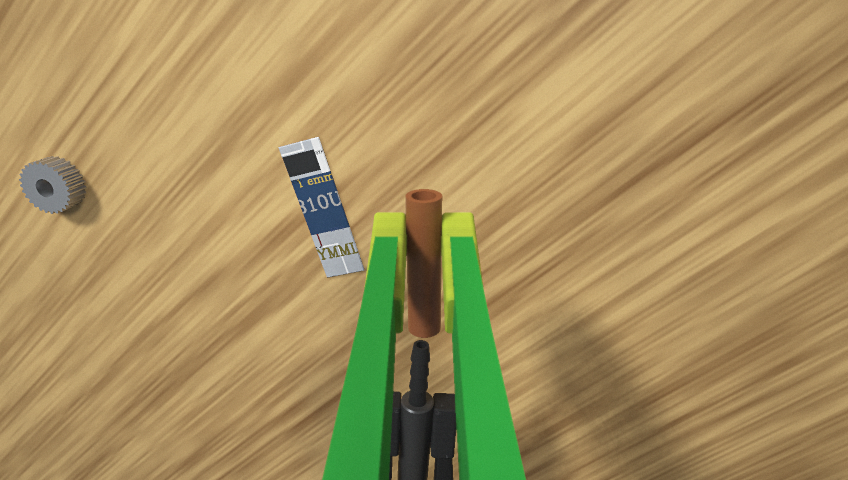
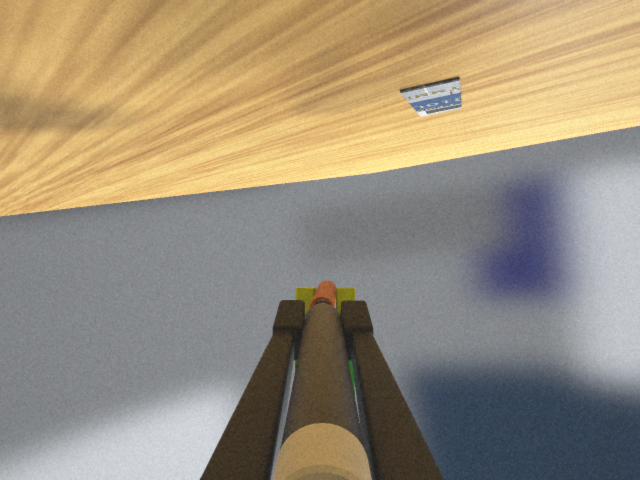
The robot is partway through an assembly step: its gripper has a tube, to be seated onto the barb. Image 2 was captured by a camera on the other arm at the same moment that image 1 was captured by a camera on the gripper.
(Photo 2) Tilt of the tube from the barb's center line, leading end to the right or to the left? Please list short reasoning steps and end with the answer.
Leading end at (321, 309)
50 mm back along its center line: (326, 290)
If it were straight, that would be at (321, 292)
The difference has a component of 5.0 px to the right
At about 1.69 px/mm, that's 5.0 / 1.69 = 3.0 mm
Its rear end leans asin(3.0 / 50) = 3° that way, so its leading end points to the left
So: Left
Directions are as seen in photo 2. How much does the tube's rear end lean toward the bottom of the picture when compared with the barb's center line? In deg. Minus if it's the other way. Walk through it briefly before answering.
Leading end at (321, 309)
50 mm back along its center line: (326, 290)
If it were straight, that would be at (321, 292)
The difference has a component of 1.9 px toward the top of the picture
At about 1.69 px/mm, that's 1.9 / 1.69 = 1.1 mm
Its rear end leans asin(1.1 / 50) = 1° that way, so its leading end points toward the bottom of the picture
So: -1
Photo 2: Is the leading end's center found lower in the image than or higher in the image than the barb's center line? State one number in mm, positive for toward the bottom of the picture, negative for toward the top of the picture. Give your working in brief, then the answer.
Leading end at (321, 309), barb at (322, 306)
Gap along the axis ≈ 10.3 mm
Pushed straight on, it lands at (321, 313)
Its miss has a component of 7.6 px toward the bottom of the picture
Scale that way ≈ 2.23 px/mm
Offset = 7.6 / 2.23 = 3.4 mm
So: 3.4
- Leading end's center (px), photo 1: (424, 328)
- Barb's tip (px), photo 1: (421, 345)
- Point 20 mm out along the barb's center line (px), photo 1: (424, 300)
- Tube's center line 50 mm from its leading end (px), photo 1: (423, 200)
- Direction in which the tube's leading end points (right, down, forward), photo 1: [0.00, 0.89, 0.45]
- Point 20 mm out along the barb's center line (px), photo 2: (323, 298)
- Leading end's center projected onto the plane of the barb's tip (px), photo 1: (423, 351)
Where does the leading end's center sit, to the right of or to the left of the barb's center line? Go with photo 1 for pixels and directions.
Right
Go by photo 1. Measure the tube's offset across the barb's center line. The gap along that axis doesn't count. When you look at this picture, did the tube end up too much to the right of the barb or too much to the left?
right
